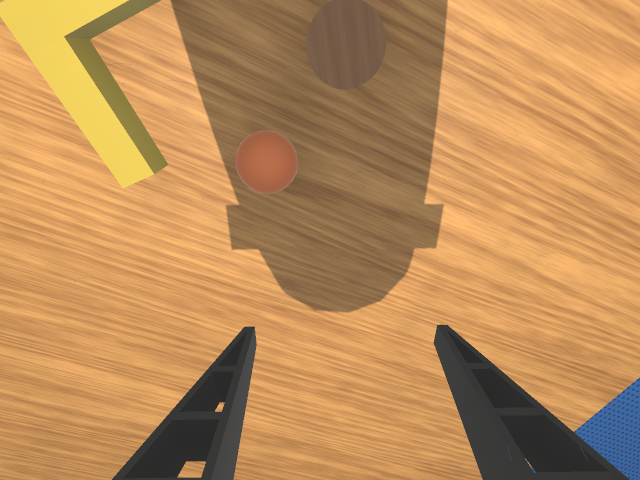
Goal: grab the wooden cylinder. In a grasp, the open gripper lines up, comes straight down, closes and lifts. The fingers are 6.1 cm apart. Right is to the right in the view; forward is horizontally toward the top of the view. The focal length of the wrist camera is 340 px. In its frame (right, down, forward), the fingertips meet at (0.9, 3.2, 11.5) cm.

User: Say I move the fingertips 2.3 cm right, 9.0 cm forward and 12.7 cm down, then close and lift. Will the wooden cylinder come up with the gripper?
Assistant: No.

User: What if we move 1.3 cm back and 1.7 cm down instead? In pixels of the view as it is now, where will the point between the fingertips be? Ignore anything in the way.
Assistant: (341, 328)

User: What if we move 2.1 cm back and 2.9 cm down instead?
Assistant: (338, 324)

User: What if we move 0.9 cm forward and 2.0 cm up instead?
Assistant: (353, 363)

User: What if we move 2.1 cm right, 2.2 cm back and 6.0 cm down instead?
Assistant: (375, 286)

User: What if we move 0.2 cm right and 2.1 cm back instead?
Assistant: (349, 379)

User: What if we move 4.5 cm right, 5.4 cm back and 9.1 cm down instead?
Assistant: (400, 299)

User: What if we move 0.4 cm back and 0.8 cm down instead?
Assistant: (343, 328)

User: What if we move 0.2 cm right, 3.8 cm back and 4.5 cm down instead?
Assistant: (339, 329)
